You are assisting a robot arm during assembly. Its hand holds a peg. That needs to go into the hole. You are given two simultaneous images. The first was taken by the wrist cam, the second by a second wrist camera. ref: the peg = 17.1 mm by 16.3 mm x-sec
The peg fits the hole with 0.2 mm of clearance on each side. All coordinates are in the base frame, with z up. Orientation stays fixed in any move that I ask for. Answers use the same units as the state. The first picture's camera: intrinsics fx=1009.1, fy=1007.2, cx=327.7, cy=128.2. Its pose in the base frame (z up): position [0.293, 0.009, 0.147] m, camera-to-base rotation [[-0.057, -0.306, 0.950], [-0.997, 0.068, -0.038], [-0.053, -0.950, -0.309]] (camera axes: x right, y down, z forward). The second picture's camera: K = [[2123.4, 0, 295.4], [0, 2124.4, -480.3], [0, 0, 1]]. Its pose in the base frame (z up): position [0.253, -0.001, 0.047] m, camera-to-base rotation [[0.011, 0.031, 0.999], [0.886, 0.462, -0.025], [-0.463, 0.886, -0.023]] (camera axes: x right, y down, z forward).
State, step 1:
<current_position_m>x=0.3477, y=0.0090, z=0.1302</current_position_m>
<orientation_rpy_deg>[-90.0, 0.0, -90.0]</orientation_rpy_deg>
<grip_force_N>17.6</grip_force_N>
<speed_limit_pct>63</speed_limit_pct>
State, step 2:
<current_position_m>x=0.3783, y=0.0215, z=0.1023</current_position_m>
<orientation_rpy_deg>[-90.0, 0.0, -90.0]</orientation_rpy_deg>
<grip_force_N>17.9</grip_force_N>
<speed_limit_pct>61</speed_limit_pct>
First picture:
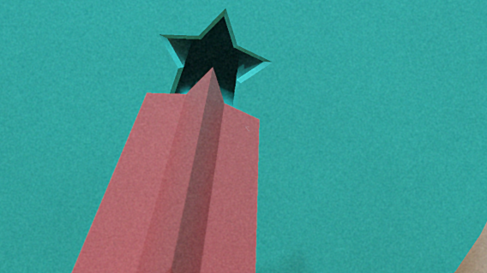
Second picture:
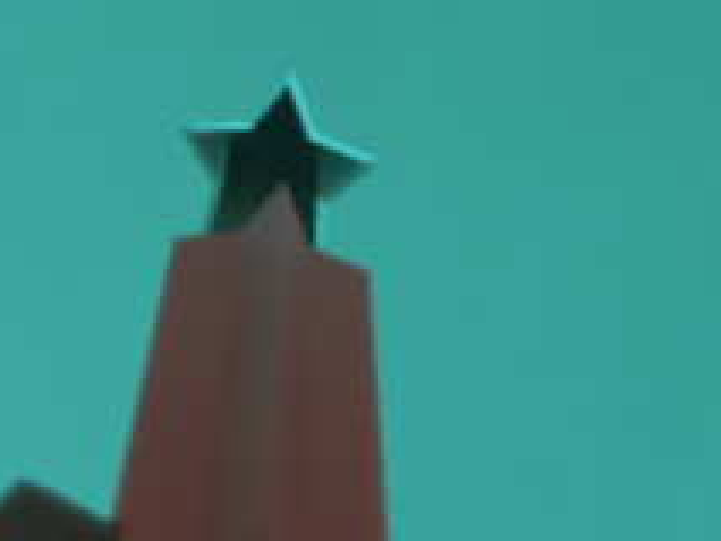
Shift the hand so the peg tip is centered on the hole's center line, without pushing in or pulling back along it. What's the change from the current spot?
x=0.0000, y=-0.0001, z=0.0002
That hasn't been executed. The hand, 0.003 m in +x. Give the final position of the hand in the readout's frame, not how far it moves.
x=0.3813, y=0.0215, z=0.1023
